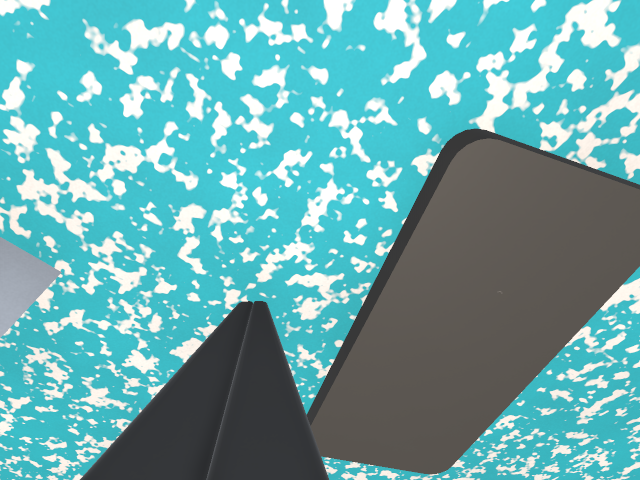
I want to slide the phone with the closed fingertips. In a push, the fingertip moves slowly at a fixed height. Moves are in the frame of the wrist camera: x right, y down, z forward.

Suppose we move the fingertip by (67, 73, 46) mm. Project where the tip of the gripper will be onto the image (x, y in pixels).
(415, 446)

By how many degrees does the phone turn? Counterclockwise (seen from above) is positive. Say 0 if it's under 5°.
33
